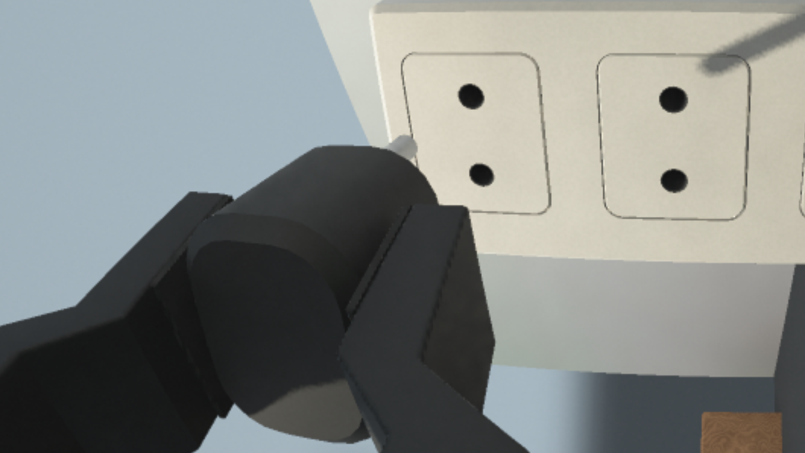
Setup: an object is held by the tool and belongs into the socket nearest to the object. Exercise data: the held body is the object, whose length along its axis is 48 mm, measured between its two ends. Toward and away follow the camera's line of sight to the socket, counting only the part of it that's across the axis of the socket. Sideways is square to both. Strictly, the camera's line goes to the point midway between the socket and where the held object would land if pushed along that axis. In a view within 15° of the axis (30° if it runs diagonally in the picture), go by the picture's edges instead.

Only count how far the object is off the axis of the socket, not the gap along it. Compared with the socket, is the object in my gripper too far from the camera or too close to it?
It's too close to the camera.
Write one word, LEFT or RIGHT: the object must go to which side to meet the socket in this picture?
RIGHT
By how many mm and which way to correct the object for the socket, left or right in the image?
3.6 mm right
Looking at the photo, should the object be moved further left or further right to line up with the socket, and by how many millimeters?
Further right, 3.6 mm
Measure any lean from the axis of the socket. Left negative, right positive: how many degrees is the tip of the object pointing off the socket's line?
5°
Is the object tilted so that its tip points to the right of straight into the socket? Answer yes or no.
yes
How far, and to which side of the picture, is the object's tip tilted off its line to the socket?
5° to the right
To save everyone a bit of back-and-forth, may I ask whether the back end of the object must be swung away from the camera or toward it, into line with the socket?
Away
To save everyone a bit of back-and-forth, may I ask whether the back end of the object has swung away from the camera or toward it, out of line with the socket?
Toward
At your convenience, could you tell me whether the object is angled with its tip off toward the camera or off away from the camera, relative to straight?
Away
